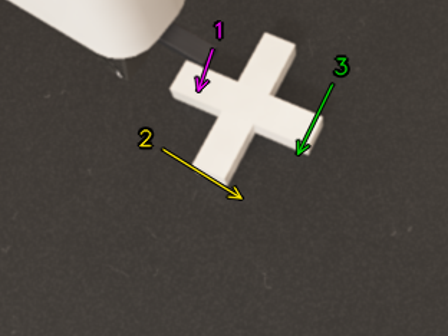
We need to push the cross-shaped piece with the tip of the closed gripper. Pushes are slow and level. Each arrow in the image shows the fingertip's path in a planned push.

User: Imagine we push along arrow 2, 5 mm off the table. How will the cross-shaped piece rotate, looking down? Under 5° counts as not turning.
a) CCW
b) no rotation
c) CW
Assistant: a
